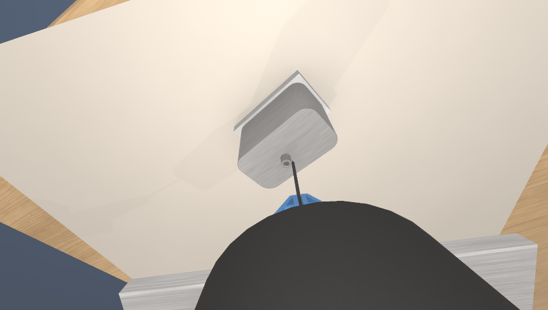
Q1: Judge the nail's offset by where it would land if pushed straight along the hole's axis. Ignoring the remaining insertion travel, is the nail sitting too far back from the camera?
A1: No.
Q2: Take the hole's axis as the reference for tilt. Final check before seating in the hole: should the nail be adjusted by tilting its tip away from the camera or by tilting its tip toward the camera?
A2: It should be adjusted by tilting its tip 6° toward the camera.
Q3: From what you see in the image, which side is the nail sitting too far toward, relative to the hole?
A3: The right
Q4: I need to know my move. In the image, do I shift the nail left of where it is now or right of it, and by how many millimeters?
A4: Left of it, 4 mm
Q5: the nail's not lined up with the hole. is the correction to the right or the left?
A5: to the left
